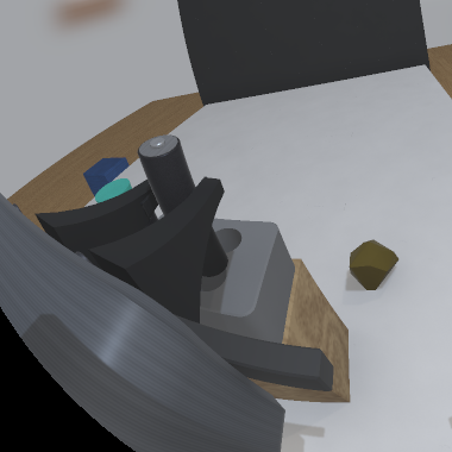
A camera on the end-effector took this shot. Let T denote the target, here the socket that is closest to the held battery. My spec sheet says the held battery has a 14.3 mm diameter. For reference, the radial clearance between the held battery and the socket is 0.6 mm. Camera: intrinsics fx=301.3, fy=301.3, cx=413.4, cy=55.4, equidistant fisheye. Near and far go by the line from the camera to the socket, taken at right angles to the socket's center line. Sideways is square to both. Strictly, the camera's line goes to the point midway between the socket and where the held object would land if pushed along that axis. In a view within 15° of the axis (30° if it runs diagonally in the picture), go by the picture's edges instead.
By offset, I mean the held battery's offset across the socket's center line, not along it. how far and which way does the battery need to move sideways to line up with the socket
3.9 mm left
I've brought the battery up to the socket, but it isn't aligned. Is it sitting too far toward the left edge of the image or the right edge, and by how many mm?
The right edge, 3.9 mm
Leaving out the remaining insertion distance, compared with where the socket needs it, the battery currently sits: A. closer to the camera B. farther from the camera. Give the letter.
B
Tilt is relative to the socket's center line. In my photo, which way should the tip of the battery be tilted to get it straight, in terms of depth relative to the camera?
Toward the camera
